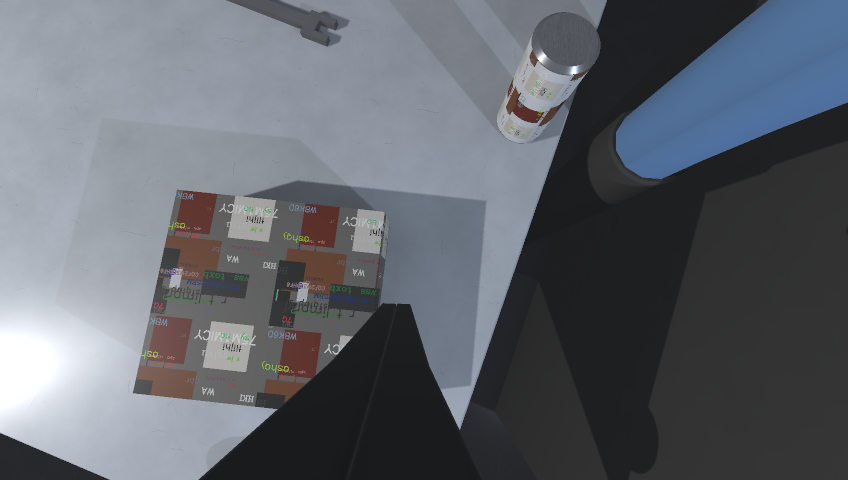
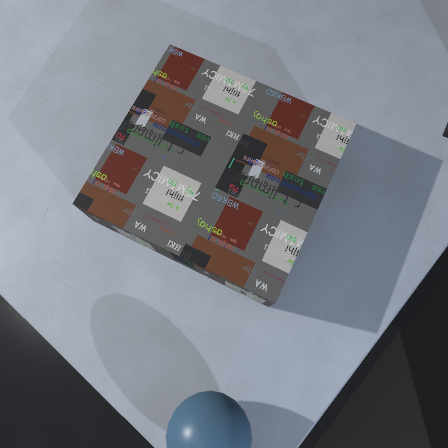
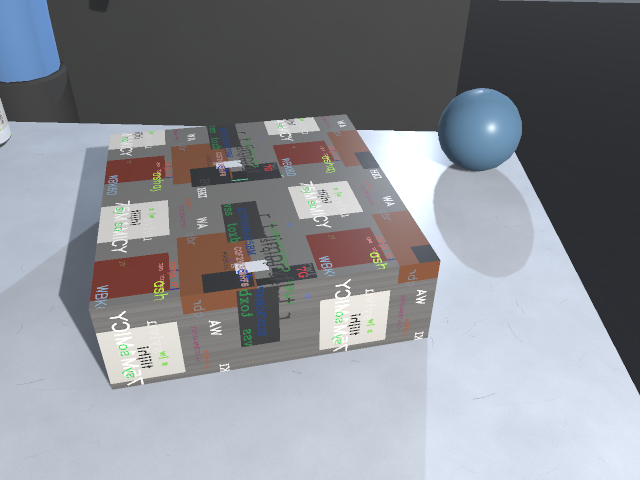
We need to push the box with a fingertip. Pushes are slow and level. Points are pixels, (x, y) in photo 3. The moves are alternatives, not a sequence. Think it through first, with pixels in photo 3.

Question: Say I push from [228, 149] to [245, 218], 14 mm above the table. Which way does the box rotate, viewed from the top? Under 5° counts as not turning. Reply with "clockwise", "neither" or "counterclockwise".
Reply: Center of mass: [251, 225]
Looking along the push, its line passes 1 mm right of the center of mass.
That leaves almost no lever to turn it.
Answer: neither

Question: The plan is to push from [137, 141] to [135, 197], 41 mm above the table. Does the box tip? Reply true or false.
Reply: Center of mass: [251, 225]
The push is 41 mm up, and the edge of the base is 111 mm past the center of mass.
Tipping takes table friction over about 2.7, and most tables have less.
Answer: false

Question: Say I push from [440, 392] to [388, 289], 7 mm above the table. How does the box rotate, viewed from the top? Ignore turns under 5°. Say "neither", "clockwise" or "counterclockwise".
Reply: Center of mass: [251, 225]
Looking along the push, its line passes 78 mm right of the center of mass.
Pushing on the right turns it counterclockwise.
Answer: counterclockwise

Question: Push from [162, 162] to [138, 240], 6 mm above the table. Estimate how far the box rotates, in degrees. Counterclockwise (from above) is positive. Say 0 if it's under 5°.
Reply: Center of mass: [251, 225]
Looking along the push, its line passes 81 mm right of the center of mass.
Pushing on the right turns it counterclockwise.
Answer: 21

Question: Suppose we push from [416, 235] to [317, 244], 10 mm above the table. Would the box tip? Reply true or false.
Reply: Center of mass: [251, 225]
The push is 10 mm up, and the edge of the base is 90 mm past the center of mass.
Tipping takes table friction over about 9.0, and most tables have less.
Answer: false
